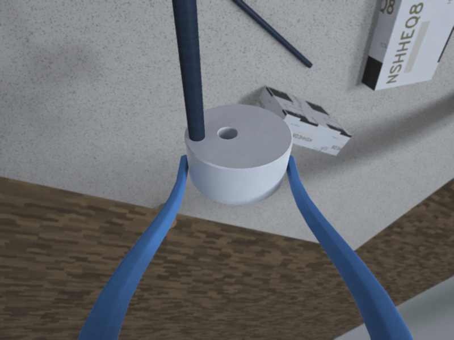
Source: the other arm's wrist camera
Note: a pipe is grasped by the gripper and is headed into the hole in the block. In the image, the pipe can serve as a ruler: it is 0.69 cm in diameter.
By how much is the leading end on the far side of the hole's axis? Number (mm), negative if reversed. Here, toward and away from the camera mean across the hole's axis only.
-2

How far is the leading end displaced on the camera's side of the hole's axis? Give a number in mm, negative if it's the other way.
+2

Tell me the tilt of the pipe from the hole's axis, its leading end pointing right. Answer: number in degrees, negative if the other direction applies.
-0.4
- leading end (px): [197, 136]
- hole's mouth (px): [227, 132]
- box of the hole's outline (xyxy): [218, 127, 237, 138]
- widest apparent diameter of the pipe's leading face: 16 px
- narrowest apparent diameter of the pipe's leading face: 10 px
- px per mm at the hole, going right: 2.3
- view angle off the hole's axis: 53.2°
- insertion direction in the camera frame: [0.00, 0.71, 0.71]

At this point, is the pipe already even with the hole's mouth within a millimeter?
yes
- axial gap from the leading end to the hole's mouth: 0 mm
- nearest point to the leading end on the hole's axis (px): [227, 132]
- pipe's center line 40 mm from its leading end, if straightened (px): [186, 34]
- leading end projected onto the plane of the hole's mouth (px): [197, 136]
